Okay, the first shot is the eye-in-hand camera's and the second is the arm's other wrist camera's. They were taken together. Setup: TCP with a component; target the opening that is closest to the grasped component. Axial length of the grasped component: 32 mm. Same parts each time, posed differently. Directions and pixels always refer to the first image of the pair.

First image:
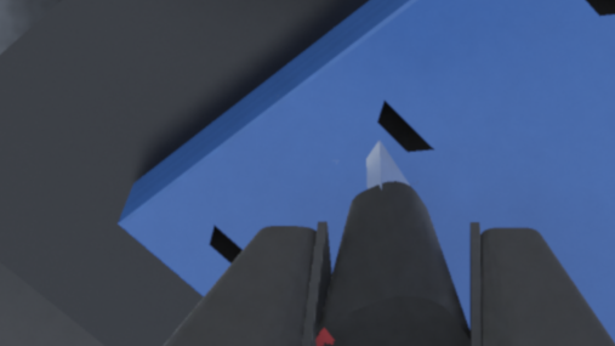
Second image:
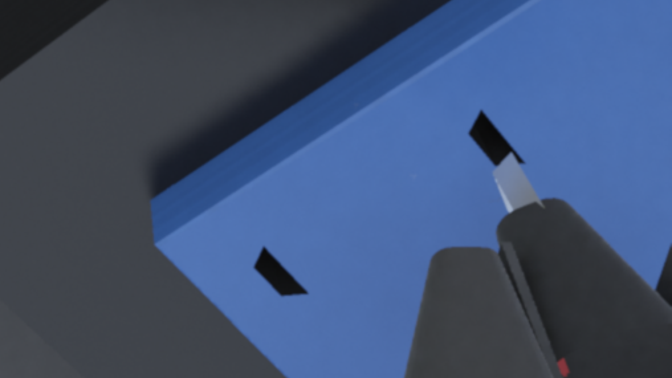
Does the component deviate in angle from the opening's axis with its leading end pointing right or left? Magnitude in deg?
5 degrees left

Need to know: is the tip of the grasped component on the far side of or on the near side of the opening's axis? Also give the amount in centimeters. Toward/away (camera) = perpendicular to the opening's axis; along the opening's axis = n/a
0.14 cm to the near side

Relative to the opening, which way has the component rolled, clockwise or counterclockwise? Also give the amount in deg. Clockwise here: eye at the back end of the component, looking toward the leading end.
14 degrees clockwise

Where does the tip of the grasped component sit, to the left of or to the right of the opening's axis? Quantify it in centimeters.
0.14 cm left
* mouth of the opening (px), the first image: (401, 131)
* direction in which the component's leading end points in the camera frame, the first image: [-0.04, -0.54, 0.84]

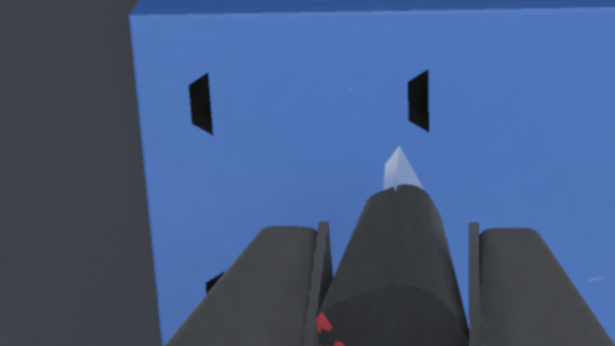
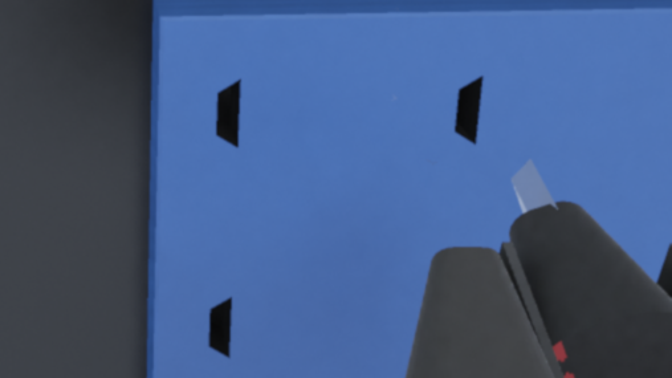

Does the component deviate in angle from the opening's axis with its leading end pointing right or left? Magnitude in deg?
2 degrees right

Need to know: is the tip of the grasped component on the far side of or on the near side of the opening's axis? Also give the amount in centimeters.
0.10 cm to the near side

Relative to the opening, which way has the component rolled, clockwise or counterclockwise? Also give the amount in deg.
24 degrees counterclockwise

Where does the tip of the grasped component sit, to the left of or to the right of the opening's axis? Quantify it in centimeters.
0.16 cm left
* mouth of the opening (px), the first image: (418, 101)
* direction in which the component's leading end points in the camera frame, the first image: [0.05, -0.48, 0.88]

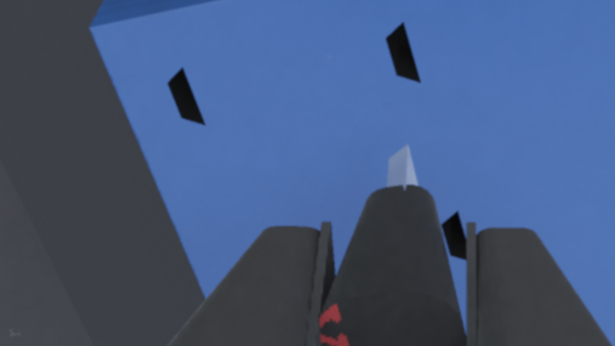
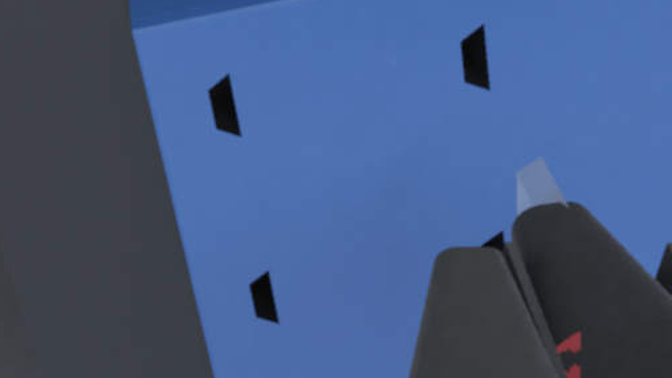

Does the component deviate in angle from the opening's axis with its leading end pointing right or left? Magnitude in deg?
0 degrees

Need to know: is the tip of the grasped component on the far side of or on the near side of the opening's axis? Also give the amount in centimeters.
0.45 cm to the far side

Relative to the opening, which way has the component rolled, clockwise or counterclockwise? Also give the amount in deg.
3 degrees clockwise

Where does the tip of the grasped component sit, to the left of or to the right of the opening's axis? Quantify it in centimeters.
0.15 cm right
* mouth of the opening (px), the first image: (401, 54)
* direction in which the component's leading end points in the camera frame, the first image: [0.04, -0.50, 0.87]

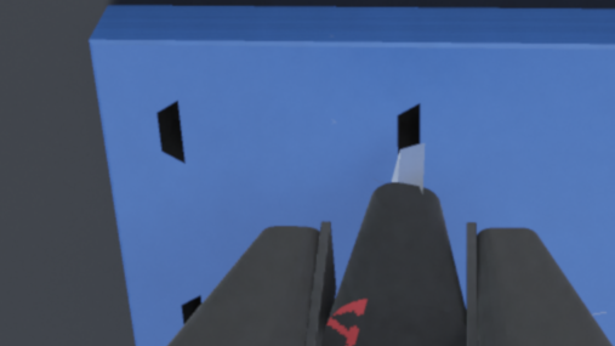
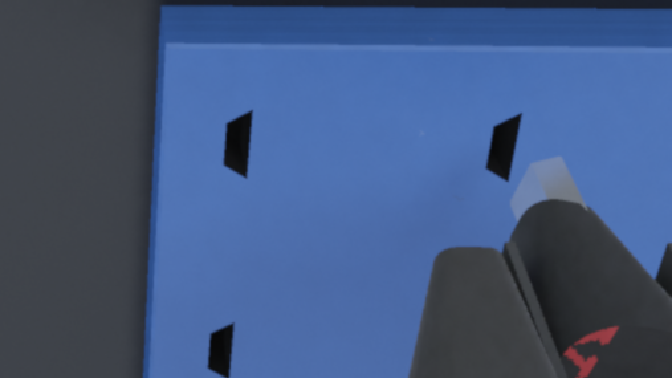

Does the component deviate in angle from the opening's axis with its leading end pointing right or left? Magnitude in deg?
0 degrees

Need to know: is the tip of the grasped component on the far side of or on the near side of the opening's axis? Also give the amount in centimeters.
0.18 cm to the near side

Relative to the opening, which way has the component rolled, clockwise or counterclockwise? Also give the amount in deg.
13 degrees clockwise
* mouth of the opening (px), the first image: (408, 135)
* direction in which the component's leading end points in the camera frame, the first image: [0.05, -0.54, 0.84]

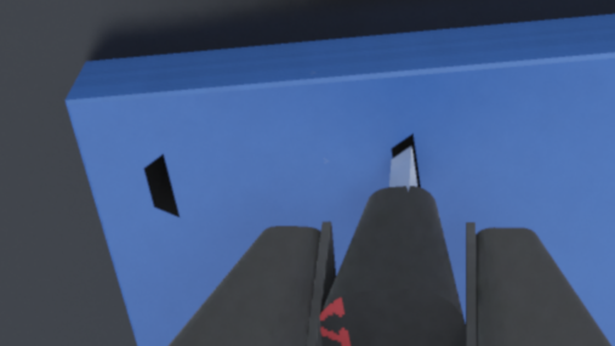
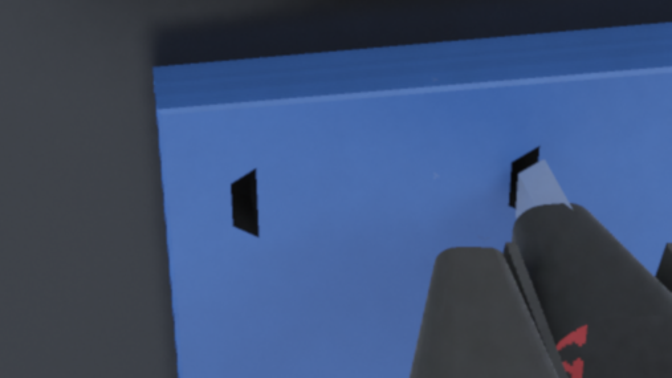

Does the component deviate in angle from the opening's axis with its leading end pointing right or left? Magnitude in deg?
0 degrees

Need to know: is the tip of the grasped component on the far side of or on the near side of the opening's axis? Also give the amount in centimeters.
0.00 cm

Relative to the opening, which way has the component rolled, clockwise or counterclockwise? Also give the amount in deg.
0 degrees

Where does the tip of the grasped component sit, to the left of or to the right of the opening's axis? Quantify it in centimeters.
0.00 cm
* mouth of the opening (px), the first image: (406, 167)
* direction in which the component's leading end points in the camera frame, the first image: [0.04, -0.48, 0.88]
